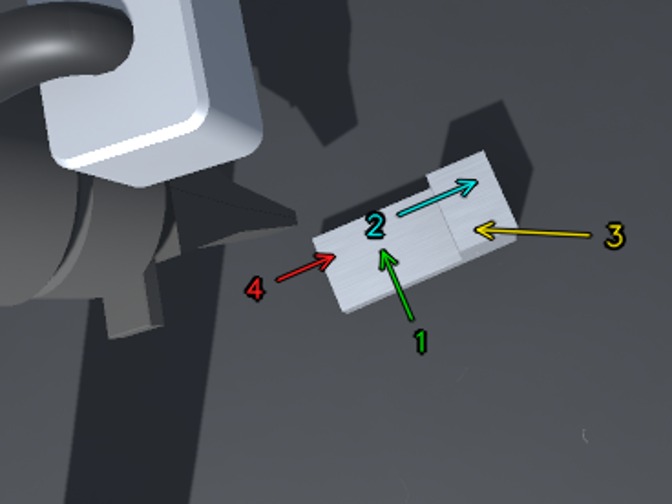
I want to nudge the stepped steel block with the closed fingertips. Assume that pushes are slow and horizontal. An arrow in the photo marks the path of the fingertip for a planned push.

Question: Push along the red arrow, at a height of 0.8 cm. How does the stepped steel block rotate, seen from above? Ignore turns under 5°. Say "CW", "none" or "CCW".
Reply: none
